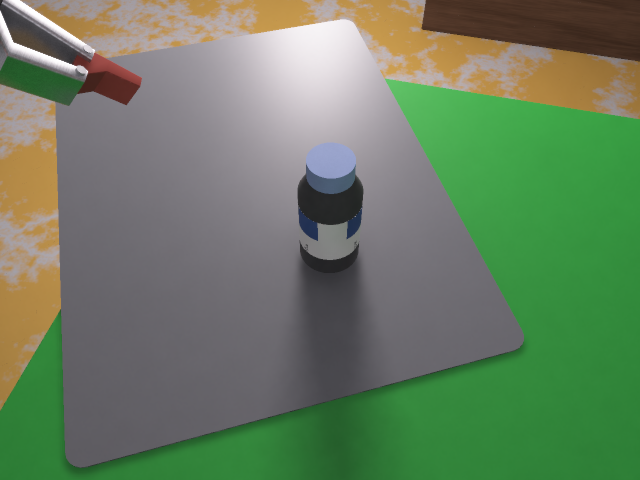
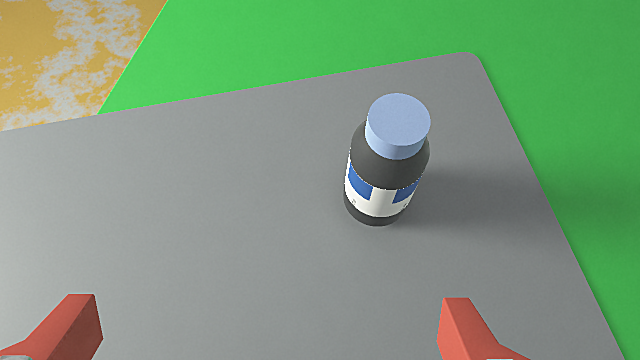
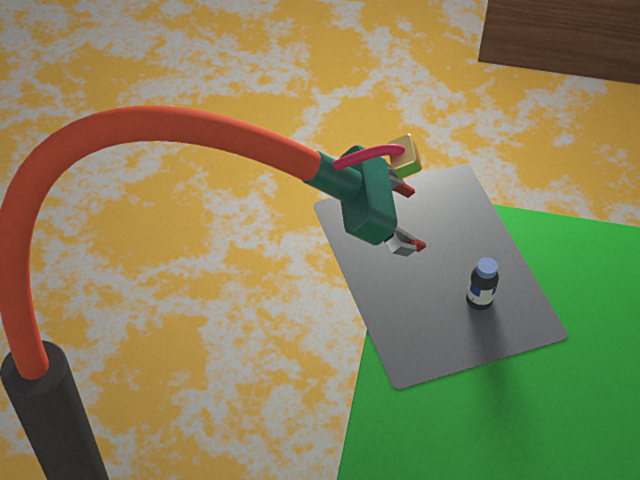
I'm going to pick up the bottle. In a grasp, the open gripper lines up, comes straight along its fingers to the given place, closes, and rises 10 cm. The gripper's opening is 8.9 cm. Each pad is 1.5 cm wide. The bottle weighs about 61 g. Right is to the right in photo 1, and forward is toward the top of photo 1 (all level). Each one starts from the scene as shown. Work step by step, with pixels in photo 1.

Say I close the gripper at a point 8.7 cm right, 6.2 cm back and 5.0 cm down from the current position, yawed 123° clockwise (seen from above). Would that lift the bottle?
Open fingertips: (241, 151) and (382, 214)
Their height above the table: 8.4 cm
Way in: clear.
The fingers overlap it by 0.9 cm from their tips.
They meet a corner or a slope.
That's too steep for friction to hold.
Answer: No

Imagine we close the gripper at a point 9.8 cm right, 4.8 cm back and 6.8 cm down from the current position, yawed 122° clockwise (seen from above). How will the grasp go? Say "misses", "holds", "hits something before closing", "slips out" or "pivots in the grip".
Open fingertips: (264, 158) and (399, 215)
Their height above the table: 6.5 cm
Way in: clear.
The fingers overlap it by 2.4 cm from their tips.
Width at the pads: 3.6 cm
Once gripped, the pads press on it about 30° from head-on.
Weight: about 61 g
Center of mass: (329, 212)
The pads can hold that.
Answer: holds

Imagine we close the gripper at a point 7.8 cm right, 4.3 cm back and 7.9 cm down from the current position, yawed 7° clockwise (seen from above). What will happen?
Open fingertips: (286, 251) and (302, 140)
Their height above the table: 5.4 cm
Way in: clear.
The fingers overlap it by 0.2 cm from their tips.
They meet a corner or a slope.
That's too steep for friction to hold.
Answer: It slips out as the fingers close.

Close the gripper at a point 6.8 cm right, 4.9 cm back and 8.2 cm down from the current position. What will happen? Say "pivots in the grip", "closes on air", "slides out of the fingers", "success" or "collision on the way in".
Open fingertips: (277, 150) and (277, 264)
Their height above the table: 5.1 cm
Way in: clear.
Between the pads: nothing. They close 0.9 cm short of it.
Answer: closes on air
